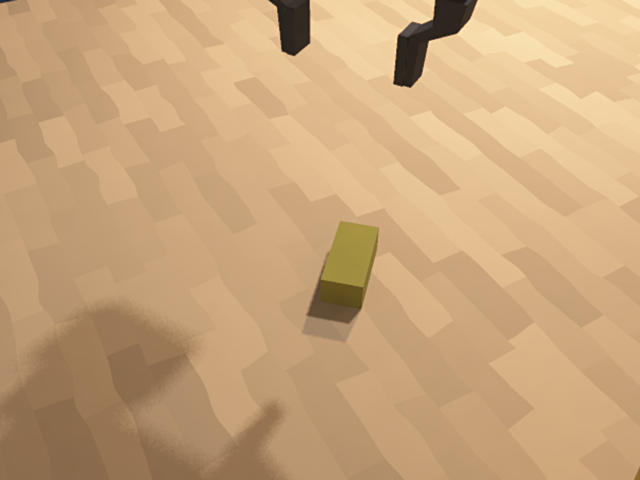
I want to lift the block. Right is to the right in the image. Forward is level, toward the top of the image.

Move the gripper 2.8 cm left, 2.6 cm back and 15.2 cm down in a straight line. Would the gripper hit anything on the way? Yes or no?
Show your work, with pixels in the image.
Path of the gripper's tip: (349, 63) to (302, 283)
Height above the table: 16.0 cm to 0.8 cm
After 14.3 cm, a finger hits the block at (352, 275).
Answer: Yes
